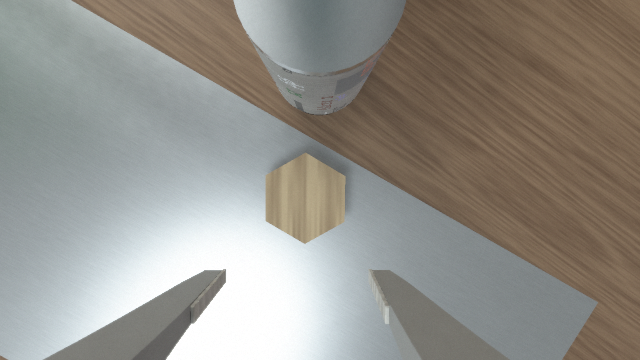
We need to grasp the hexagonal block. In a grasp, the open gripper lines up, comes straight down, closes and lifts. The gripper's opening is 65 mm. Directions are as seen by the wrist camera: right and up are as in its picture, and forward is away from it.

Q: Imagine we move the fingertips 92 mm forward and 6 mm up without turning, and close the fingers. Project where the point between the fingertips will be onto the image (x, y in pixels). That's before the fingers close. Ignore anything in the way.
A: (305, 231)

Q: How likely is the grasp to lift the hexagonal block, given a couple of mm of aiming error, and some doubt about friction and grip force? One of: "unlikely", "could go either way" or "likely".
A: unlikely
